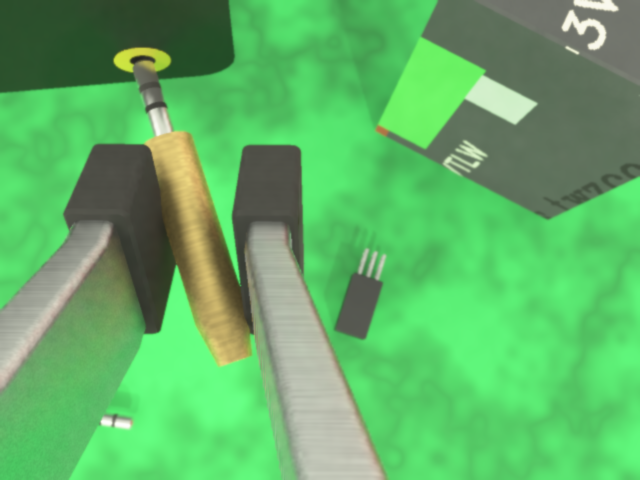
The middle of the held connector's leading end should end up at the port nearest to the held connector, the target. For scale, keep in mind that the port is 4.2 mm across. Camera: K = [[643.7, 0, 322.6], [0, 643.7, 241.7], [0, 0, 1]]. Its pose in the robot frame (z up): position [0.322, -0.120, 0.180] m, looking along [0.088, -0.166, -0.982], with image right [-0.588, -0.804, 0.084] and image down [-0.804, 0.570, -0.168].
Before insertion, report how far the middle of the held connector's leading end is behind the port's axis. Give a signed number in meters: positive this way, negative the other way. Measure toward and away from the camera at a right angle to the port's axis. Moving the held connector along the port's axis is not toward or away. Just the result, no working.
0.000
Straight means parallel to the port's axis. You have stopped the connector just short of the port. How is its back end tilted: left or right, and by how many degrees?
Right, 11.2°
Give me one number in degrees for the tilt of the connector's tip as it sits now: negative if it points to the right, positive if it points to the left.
+11.2°
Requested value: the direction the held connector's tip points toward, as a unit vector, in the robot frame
[0.95, -0.30, 0.00]
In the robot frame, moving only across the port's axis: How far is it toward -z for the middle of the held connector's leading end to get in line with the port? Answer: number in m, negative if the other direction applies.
0.000
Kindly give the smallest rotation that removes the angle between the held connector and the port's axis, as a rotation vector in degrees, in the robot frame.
[0, 0, -11]
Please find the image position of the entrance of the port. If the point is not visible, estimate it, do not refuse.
[142, 60]
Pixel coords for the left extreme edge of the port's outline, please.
[129, 60]
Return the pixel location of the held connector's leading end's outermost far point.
[142, 67]
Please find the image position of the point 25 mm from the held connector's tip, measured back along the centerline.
[187, 206]
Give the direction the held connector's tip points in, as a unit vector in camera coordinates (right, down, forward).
[-0.32, -0.94, 0.13]
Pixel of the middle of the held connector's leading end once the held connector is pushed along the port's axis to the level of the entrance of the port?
[141, 61]
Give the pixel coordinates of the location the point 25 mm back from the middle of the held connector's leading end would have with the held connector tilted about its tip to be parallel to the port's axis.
[155, 213]
